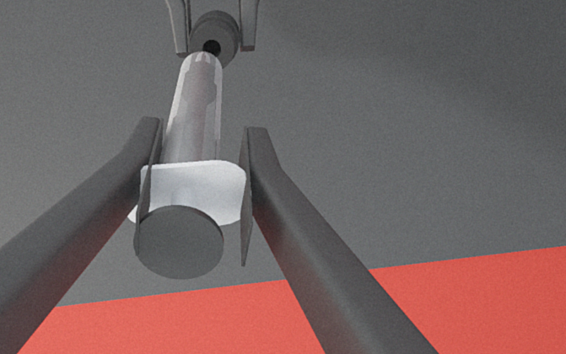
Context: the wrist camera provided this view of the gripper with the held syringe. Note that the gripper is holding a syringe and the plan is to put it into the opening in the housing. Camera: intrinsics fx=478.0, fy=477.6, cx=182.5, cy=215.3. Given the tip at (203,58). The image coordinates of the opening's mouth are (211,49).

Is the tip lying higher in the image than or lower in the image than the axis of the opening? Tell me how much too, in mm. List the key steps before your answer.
Tip at (203,58), opening at (211,49)
Gap along the axis ≈ 7.8 mm
Pushed straight in, it lands at (205,53)
Its miss has a component of 4.6 px down in the image
Scale that way ≈ 2.92 px/mm
Offset = 4.6 / 2.92 = 1.6 mm
=> lower, 1.6 mm

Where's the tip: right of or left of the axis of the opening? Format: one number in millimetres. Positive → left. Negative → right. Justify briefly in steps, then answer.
Tip at (203,58), opening at (211,49)
Gap along the axis ≈ 7.8 mm
Pushed straight in, it lands at (205,53)
Its miss has a component of 6.3 px left
Scale that way ≈ 2.82 px/mm
Offset = 6.3 / 2.82 = 2.2 mm
=> 2.2

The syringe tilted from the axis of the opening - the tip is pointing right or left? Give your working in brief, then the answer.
Tip at (203,58)
50 mm back along its center line: (194,123)
If it were straight, that would be at (186,105)
The difference has a component of 8.6 px right
At about 3.9 px/mm, that's 8.6 / 3.9 = 2.2 mm
Its tail end leans asin(2.2 / 50) = 3° that way, so its tip points left
=> left
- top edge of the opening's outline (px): (211,39)
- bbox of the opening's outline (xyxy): [202, 39, 221, 59]
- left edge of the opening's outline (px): (202,49)
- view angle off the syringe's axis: 19 degrees
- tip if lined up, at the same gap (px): (209,54)
